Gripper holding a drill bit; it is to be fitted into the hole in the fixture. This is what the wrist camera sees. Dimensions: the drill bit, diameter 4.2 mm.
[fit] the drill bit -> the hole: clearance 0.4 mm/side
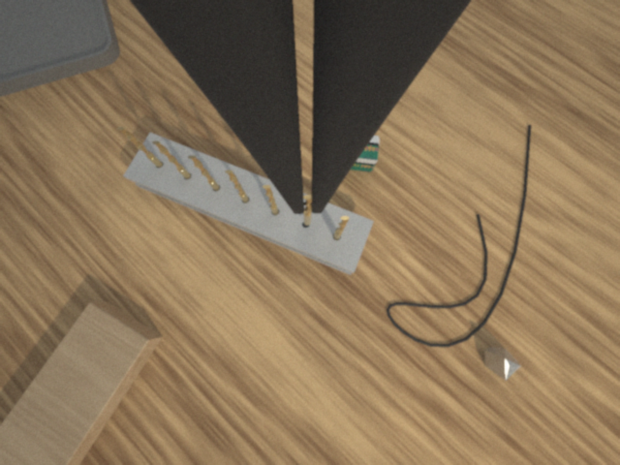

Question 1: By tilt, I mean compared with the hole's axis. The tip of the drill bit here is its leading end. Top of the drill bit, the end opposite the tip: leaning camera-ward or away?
Camera-ward
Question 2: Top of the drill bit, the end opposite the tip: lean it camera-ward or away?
Away
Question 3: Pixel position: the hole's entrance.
(305, 223)
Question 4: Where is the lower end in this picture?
(307, 222)
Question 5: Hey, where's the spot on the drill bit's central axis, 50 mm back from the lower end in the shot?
(307, 199)
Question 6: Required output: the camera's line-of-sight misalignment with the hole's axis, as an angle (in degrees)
15.3°
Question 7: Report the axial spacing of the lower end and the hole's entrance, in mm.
6.1 mm
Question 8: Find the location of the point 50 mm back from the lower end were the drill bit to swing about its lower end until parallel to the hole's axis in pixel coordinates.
(307, 190)
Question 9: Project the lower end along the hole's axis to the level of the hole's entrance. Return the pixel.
(307, 224)
